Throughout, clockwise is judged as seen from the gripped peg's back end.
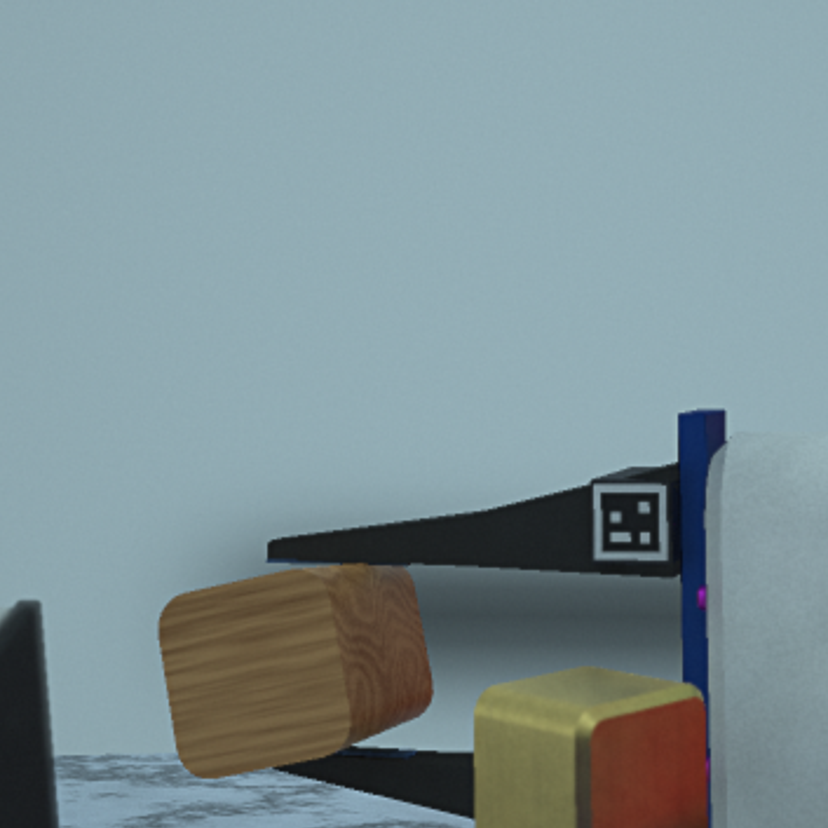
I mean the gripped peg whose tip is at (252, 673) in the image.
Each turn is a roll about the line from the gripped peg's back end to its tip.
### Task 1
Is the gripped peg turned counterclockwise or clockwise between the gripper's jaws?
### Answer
clockwise
